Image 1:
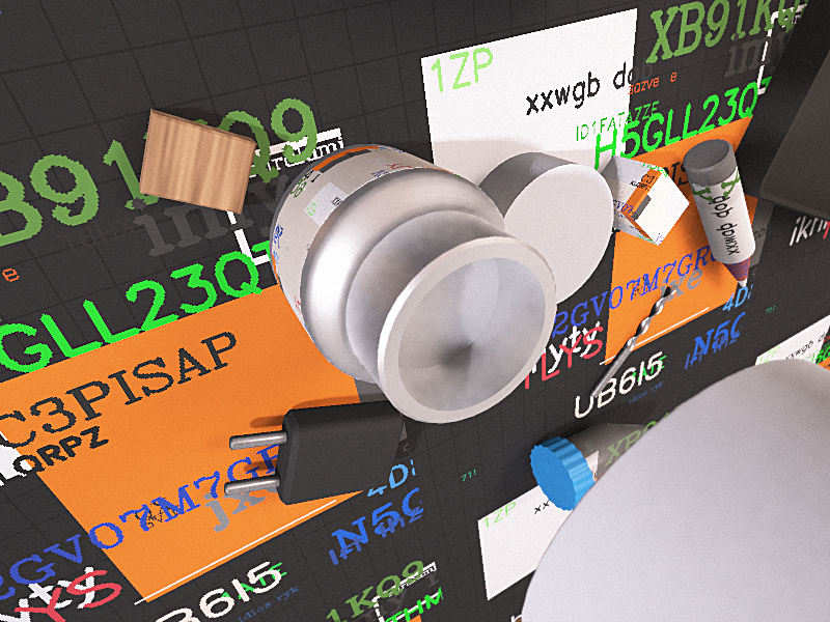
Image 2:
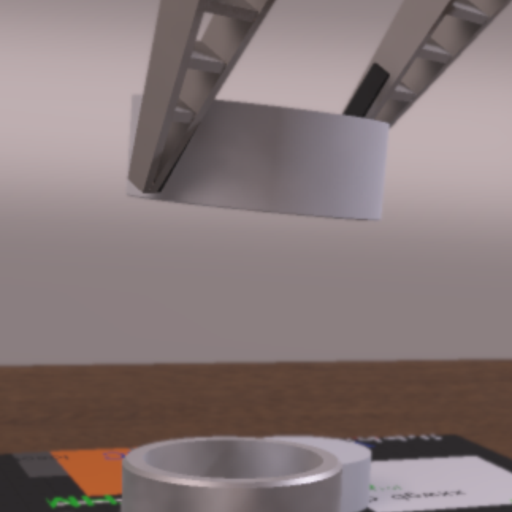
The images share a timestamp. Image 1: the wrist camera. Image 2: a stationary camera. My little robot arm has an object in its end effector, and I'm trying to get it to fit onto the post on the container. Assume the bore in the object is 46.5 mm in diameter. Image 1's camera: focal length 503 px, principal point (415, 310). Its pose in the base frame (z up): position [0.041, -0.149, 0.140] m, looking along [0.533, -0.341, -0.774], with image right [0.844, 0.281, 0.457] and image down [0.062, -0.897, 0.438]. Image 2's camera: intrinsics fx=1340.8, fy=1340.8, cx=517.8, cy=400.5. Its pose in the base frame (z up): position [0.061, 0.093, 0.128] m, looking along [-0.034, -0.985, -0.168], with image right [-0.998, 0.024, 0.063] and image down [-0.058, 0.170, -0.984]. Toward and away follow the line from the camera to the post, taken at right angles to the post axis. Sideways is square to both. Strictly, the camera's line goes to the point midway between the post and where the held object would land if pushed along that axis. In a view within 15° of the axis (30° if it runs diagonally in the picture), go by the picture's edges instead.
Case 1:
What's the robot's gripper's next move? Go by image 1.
Swing the object's rear end 2° up in the image, pivoting on its leading end. Shift the object 3.4 mm farther from the camera. Then push it straight on.
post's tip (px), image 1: (476, 339)
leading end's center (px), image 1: (684, 525)
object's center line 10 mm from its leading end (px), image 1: (757, 593)
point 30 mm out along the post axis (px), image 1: (573, 423)
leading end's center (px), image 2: (255, 207)
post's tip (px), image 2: (234, 458)
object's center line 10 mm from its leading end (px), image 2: (259, 158)
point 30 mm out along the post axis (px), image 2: (238, 318)
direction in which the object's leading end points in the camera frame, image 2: [-0.10, 0.98, 0.15]
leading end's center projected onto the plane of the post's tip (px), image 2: (248, 460)
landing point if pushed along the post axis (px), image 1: (466, 333)
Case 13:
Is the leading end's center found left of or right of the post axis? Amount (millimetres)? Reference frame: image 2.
2.9 mm right
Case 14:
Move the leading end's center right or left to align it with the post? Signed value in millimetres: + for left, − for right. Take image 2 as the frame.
2.9
